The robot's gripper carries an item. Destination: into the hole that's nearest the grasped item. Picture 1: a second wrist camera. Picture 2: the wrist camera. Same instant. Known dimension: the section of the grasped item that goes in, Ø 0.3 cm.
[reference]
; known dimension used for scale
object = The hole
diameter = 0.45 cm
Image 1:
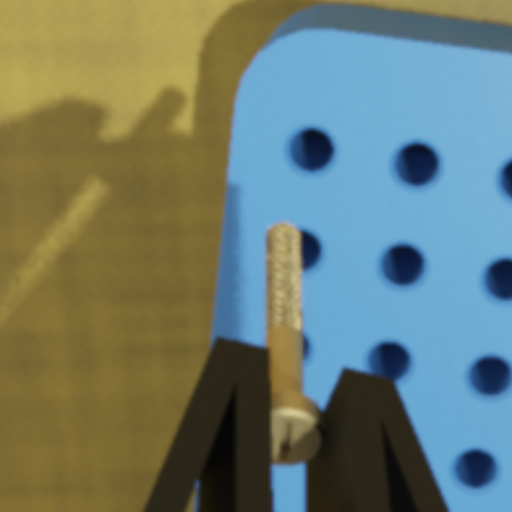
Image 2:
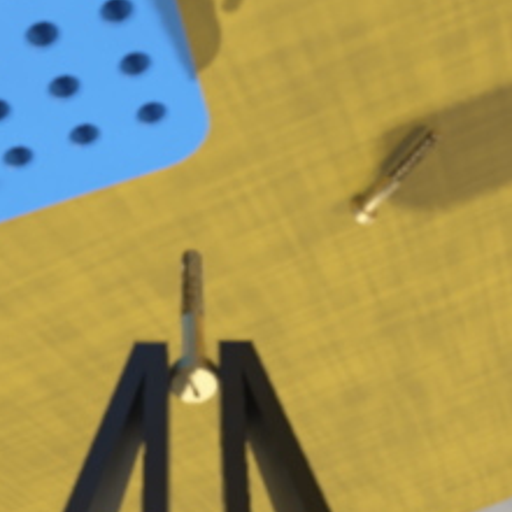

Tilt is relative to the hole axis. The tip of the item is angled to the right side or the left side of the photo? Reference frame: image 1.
It is angled to the left side.
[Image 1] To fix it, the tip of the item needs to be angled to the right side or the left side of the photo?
It needs to be angled to the right side.
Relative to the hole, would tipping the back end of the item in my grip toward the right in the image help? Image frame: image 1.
No
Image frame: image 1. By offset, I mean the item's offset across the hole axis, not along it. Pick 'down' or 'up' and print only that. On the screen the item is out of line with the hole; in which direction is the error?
down
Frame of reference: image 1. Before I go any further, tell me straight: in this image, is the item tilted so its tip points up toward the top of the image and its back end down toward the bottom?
Yes
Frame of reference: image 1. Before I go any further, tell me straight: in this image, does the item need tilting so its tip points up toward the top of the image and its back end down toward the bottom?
No
